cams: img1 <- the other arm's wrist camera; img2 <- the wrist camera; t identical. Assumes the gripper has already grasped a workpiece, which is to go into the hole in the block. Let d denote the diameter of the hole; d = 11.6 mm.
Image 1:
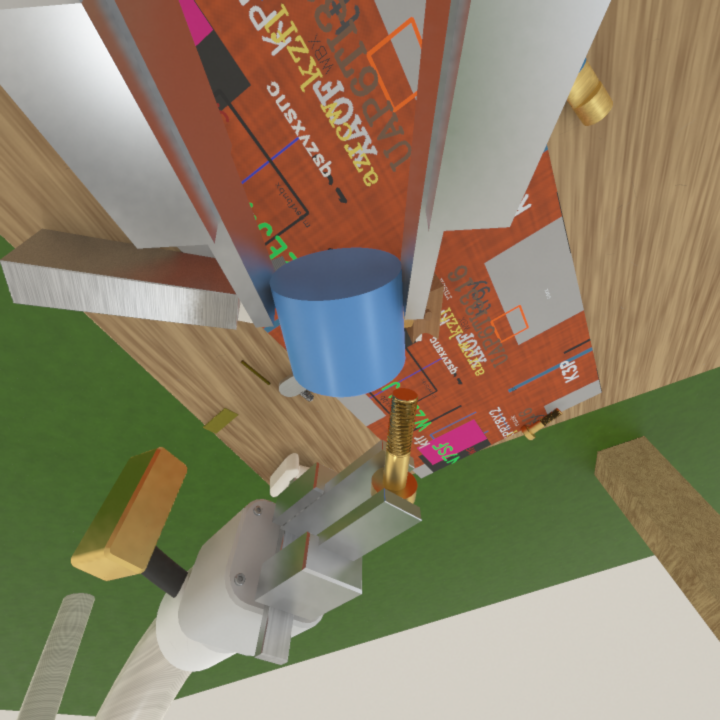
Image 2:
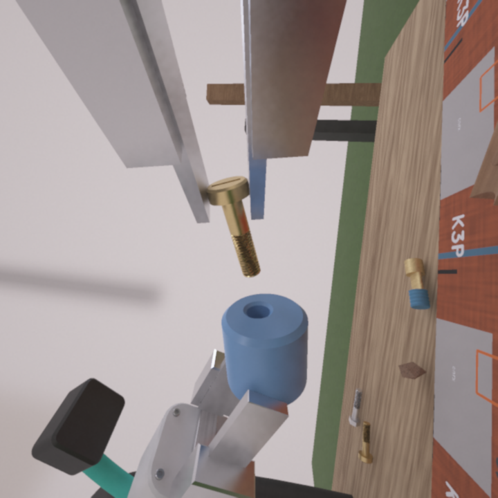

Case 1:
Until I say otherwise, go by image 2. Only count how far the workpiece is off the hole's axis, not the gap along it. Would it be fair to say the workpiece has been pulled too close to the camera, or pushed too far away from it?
pushed
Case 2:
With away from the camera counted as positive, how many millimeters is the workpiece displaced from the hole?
16.0 mm
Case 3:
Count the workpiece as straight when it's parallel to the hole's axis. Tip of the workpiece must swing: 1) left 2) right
1
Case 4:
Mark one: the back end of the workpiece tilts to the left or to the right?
left
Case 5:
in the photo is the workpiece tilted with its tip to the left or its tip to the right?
right
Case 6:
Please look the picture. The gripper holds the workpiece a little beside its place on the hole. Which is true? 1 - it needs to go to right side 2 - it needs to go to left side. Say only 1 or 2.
1
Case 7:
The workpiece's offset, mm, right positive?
-2.1 mm
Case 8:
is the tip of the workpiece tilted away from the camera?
yes
